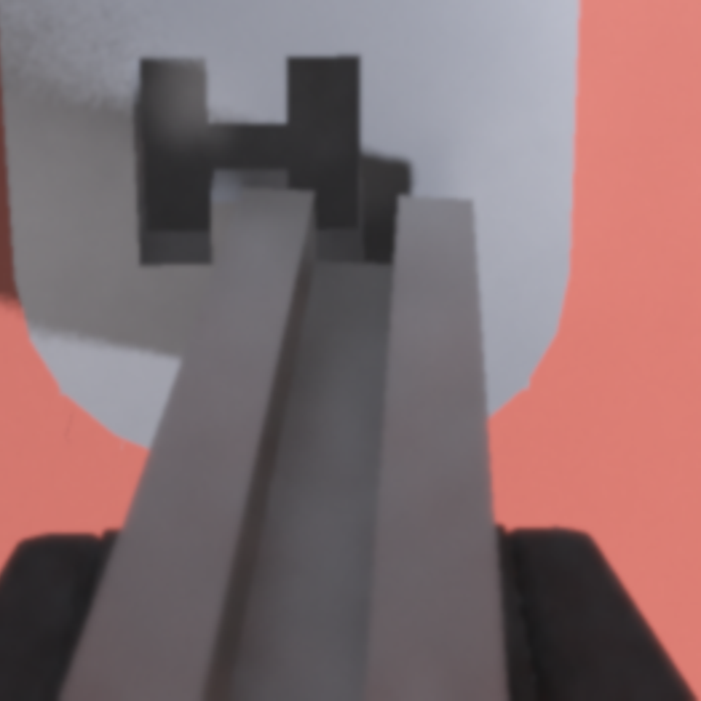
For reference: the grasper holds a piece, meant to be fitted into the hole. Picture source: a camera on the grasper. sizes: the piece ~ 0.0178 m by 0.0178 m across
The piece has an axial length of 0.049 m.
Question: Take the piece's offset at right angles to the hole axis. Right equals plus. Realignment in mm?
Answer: -8.5 mm

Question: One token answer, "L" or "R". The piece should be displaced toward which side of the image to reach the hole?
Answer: L

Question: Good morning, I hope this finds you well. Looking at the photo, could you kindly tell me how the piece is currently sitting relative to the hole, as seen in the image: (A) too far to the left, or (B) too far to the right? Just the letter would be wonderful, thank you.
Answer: B

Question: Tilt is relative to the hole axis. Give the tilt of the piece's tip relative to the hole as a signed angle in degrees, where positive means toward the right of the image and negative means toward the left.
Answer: +7.2°

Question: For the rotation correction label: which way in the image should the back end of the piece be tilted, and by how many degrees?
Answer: Right, 7.2°

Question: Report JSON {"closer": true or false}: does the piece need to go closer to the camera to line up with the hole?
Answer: {"closer": true}

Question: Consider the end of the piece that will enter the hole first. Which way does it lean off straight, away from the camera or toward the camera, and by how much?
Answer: Away from the camera, 5.8°

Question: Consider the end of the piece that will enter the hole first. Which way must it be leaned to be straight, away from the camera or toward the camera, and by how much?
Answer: Toward the camera, 5.8°
